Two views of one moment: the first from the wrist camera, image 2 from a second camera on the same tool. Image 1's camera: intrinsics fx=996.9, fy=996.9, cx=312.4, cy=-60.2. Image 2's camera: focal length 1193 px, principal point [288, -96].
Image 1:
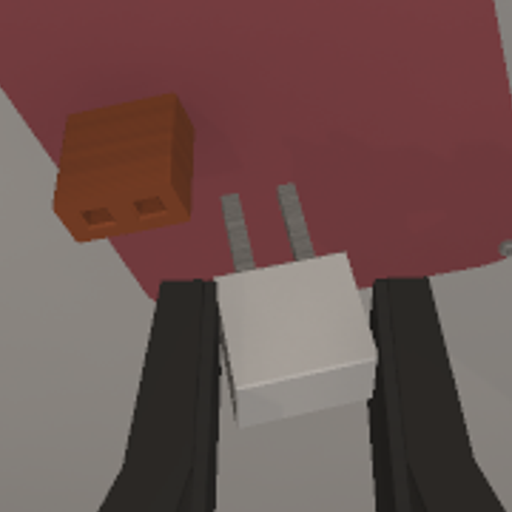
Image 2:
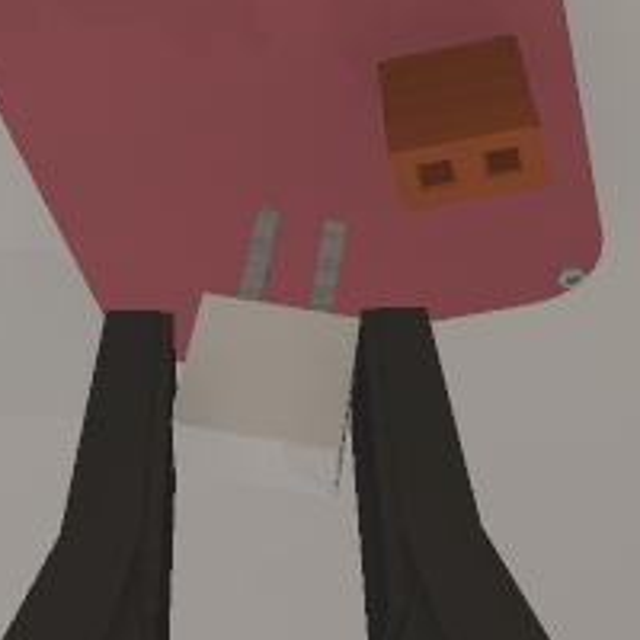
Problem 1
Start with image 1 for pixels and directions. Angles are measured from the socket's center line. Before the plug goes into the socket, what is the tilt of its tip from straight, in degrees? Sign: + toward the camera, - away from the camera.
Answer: -4.7°
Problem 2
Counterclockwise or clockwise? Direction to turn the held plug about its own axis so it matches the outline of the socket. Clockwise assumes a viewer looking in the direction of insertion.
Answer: Counterclockwise
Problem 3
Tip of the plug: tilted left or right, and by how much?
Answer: Left by 10.1°
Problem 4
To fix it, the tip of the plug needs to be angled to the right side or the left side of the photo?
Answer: It needs to be angled to the right side.
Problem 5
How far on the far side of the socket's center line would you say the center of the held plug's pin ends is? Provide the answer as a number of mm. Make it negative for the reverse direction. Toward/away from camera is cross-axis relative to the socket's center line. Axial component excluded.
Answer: -8.2
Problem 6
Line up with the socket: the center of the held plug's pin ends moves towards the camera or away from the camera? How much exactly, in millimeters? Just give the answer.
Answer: 8.2 mm away
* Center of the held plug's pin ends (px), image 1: [257, 195]
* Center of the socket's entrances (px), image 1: [122, 213]
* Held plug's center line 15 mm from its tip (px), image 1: [280, 286]
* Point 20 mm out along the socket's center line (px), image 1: [108, 345]
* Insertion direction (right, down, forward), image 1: [-0.06, -0.65, 0.76]
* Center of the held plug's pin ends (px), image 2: [302, 222]
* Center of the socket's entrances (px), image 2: [470, 170]
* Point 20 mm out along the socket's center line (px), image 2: [497, 309]
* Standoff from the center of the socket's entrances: 2.2 mm
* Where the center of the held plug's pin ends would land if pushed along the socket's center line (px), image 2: [302, 208]
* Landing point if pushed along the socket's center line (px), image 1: [257, 182]
